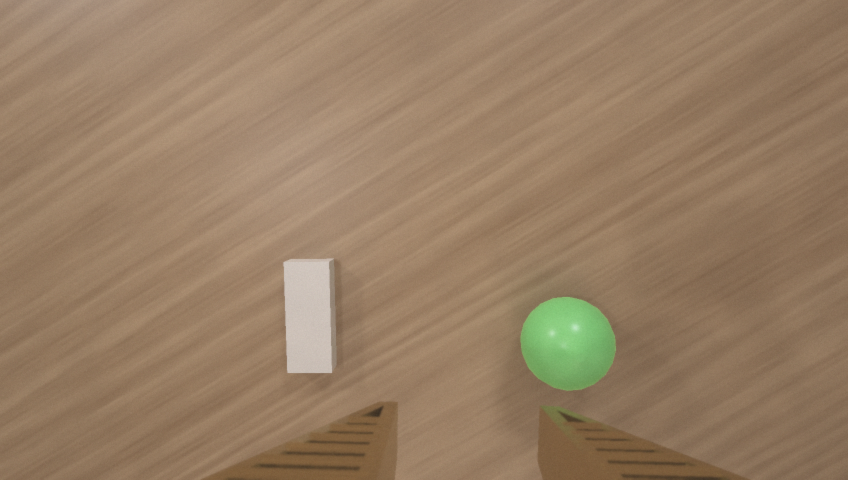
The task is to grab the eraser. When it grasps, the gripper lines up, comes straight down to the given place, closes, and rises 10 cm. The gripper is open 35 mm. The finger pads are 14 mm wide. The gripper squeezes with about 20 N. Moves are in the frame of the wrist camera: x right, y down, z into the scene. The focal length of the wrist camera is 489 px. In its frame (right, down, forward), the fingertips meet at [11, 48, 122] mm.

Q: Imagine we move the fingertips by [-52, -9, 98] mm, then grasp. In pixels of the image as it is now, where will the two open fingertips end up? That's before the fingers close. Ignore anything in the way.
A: [293, 325] and [371, 327]

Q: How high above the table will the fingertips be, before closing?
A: 22 mm

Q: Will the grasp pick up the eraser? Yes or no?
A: No
